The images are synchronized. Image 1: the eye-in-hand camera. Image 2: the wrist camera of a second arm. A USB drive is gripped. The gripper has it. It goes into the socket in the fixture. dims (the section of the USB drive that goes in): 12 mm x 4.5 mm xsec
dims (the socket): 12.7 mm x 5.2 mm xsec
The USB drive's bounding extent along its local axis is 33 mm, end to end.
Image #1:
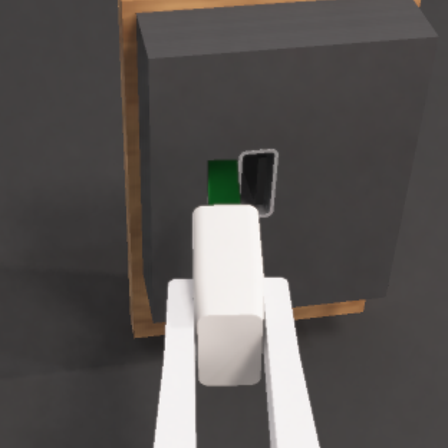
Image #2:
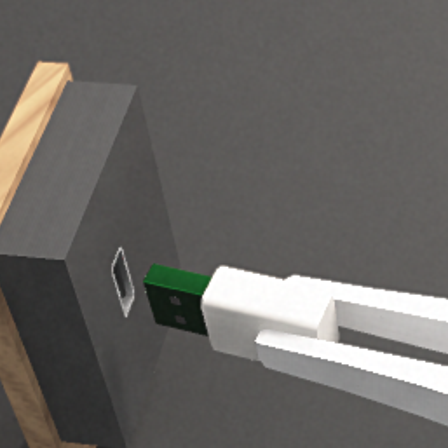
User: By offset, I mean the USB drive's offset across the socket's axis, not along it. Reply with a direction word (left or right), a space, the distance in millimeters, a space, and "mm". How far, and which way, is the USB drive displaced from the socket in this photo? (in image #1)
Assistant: left 5.3 mm

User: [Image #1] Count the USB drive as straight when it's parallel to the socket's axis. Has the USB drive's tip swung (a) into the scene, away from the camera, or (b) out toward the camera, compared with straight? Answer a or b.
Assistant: a

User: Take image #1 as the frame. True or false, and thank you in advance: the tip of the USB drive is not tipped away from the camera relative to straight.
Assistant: False

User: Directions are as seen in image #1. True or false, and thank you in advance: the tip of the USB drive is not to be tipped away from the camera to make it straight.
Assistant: True

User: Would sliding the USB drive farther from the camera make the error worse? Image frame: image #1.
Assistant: No

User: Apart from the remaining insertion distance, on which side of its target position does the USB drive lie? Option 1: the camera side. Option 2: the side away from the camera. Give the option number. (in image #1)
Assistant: 1

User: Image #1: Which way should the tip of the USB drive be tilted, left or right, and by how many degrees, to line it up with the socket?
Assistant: Left, 9 degrees
